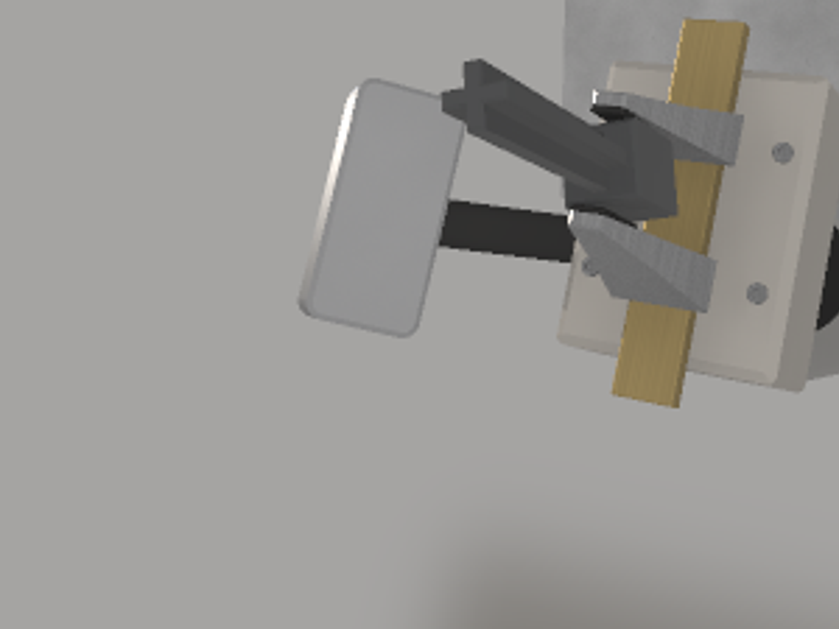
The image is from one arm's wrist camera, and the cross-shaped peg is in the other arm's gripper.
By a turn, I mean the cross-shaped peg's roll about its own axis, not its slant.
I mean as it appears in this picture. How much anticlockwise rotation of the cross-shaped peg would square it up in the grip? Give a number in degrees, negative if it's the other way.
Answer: -16
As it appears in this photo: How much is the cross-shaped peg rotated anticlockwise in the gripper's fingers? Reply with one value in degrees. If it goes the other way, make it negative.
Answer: 16
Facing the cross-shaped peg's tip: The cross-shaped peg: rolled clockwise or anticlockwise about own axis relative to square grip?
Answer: Anticlockwise
